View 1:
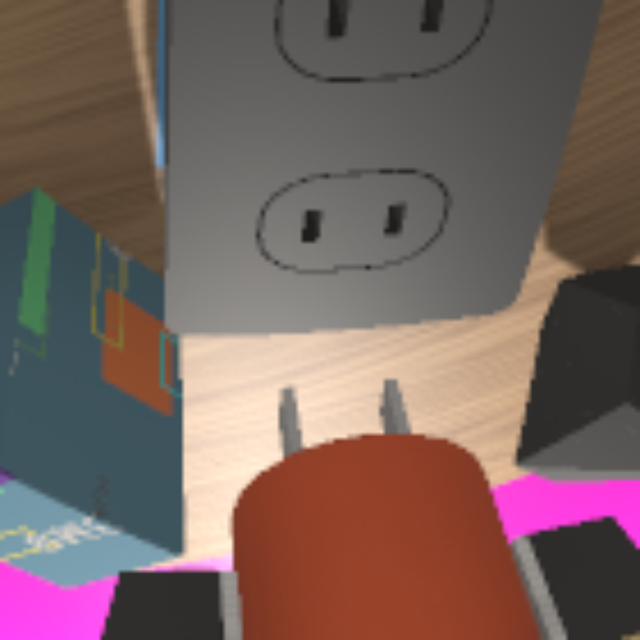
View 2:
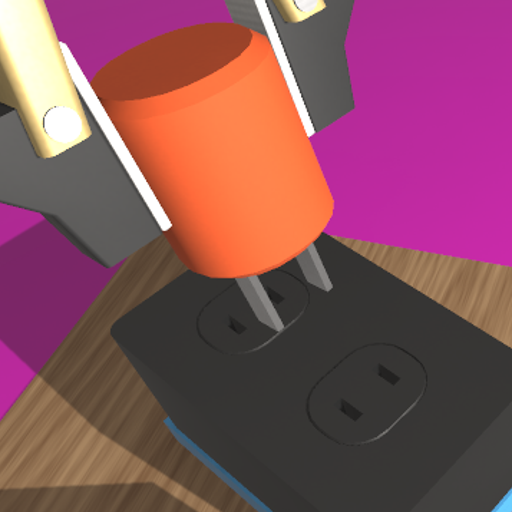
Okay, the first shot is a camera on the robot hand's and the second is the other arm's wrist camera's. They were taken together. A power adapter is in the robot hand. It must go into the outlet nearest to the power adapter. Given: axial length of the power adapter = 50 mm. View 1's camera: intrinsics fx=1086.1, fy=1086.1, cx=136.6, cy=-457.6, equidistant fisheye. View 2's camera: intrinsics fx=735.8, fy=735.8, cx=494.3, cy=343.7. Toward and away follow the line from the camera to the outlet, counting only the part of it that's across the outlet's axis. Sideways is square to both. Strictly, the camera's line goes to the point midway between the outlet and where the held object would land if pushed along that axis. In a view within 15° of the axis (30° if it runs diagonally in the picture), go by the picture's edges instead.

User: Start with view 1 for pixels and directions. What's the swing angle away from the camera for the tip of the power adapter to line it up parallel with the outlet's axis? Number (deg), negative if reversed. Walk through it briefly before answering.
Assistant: If it were straight, the power adapter would be seen about 58° from end-on
It's seen about 47° from end-on
Its back end leans 58 - 47 = 11° closer to the camera, so its tip points farther from the camera
Final answer: -11
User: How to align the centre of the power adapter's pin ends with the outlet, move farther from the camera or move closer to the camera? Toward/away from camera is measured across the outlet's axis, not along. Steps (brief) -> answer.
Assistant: View 1: tip at [337, 398], outlet at [353, 223]
View 2: tip at [297, 305], outlet at [367, 391]
Let g be the gap along the axis, d the offset away from view 1's camera, and s the offset to the right in view 1
s ≈ -6.3 mm
In view 1 it looks 22.9 mm out along the axis: 0.76 g + 0.65 d + 0.02 s = 22.9
In view 2 it looks 20.1 mm out along the axis: 0.58 g - 0.58 d + 0.57 s = 20.1
Solving: g = 35.2 mm, d = -5.7 mm
Final answer: Farther
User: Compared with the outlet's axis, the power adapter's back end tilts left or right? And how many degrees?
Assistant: Right, 2 degrees
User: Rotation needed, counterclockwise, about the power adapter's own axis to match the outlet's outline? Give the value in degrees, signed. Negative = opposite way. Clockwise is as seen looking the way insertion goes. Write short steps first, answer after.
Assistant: Across its tip, its midline runs from [279, 402] to [393, 393]
Matched to the outlet, that would run from [279, 402] to [393, 393]
So it's rolled about 0°
Final answer: 0
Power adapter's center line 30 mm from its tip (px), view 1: [373, 578]
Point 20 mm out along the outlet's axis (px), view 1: [373, 322]
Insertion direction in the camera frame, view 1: [0.01, -0.21, 0.98]
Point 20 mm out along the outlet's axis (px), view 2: [352, 339]
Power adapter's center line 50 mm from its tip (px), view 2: [173, 60]
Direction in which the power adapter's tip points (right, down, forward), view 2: [0.18, 0.69, 0.70]
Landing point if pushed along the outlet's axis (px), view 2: [332, 403]
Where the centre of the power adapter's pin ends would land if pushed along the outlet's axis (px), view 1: [307, 208]
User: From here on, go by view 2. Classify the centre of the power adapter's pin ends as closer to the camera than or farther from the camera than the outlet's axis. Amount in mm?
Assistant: Closer, 0.1 mm
